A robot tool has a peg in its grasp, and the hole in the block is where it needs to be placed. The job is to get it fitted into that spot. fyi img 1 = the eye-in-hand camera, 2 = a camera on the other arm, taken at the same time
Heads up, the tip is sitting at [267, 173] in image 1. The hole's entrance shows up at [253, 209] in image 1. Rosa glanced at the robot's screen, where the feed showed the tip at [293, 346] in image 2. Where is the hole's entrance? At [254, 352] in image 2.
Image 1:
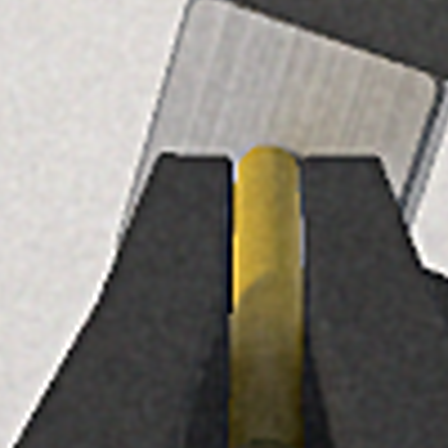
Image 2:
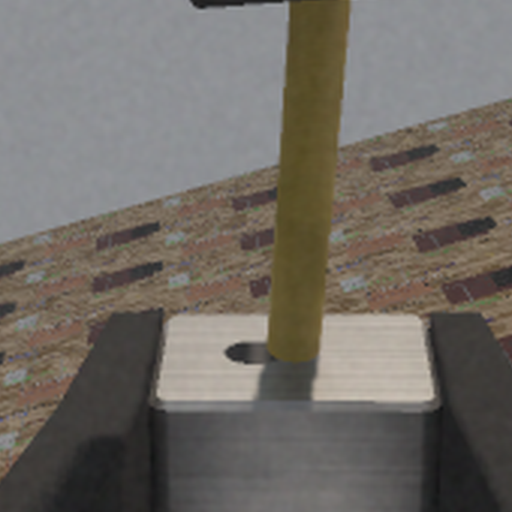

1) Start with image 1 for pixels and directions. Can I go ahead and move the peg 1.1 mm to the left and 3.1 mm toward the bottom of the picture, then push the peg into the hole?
Not yet. Swing the peg's back end 13 degrees to the left, pivoting on its tip. Then make that move, and guide it straight in.
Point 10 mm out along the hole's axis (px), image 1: [220, 255]
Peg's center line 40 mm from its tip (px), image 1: [266, 393]
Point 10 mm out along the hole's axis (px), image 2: [253, 240]
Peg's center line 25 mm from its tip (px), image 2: [314, 76]
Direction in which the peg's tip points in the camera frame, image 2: [0.00, 0.82, 0.57]
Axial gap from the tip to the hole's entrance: 0.7 mm
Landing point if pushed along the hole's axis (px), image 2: [293, 353]
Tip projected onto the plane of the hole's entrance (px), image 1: [269, 171]
